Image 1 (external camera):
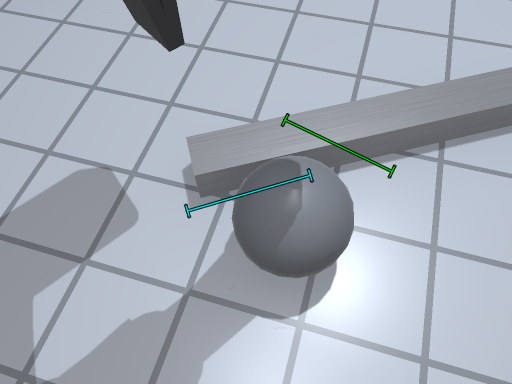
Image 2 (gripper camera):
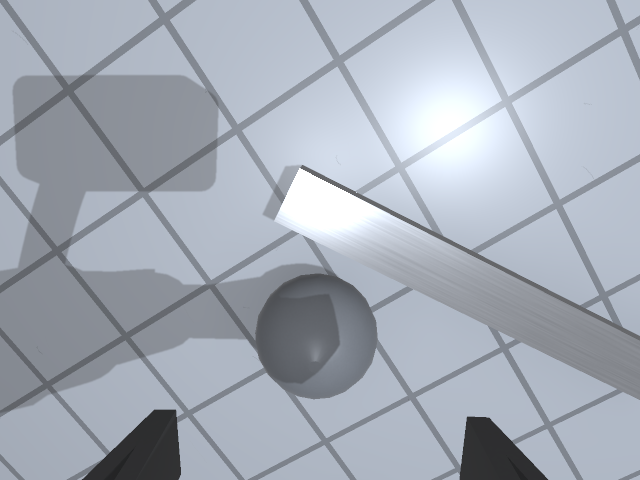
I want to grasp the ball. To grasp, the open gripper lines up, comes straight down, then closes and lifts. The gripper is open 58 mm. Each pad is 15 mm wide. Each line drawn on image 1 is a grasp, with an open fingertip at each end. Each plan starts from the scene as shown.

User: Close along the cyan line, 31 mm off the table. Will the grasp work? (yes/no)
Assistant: no

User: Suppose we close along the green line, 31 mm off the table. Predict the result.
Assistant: The fingers miss it, and close on air.
